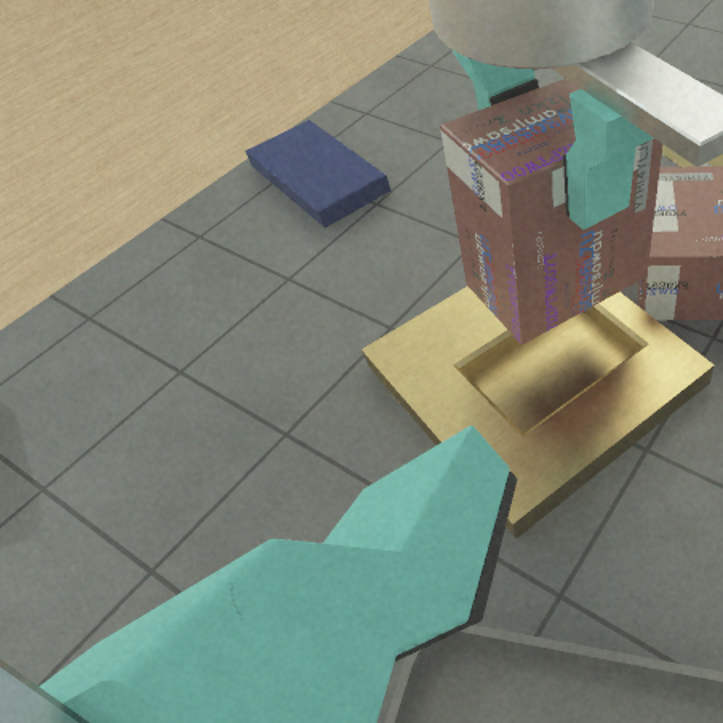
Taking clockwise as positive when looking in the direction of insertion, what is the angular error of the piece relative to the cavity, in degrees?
4°
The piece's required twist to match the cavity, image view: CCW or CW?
CCW
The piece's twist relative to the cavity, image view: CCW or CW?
CW
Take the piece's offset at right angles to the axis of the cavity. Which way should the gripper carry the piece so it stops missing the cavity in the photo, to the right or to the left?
It should carry it to the left.
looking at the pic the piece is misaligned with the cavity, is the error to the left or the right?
to the right
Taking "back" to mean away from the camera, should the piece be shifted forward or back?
forward
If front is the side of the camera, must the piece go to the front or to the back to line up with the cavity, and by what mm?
To the front, 13.9 mm.
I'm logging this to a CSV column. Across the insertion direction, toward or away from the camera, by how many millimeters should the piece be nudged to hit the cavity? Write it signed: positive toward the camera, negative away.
13.9
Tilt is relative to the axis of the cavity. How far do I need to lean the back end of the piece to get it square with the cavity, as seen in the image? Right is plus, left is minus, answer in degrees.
-2°
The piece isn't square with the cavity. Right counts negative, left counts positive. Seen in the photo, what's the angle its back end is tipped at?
-2°
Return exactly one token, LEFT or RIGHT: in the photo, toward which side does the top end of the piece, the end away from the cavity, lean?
RIGHT
